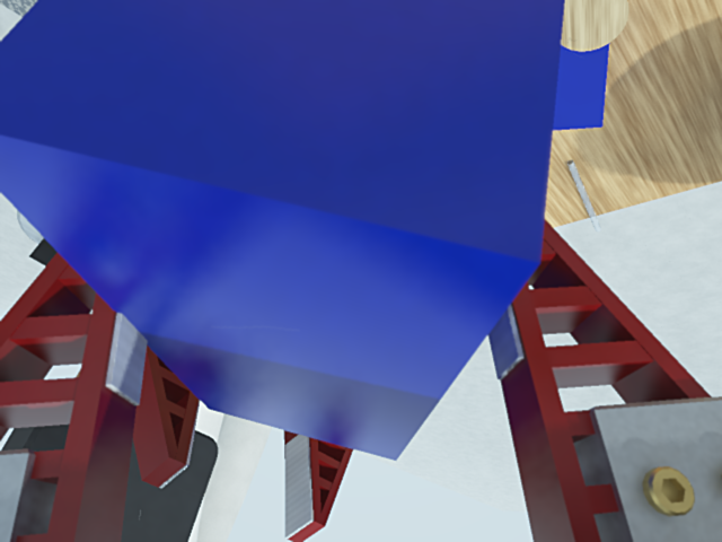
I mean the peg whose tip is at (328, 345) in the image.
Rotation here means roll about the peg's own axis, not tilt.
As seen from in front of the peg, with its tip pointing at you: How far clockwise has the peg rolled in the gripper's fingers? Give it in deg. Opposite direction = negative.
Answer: -19
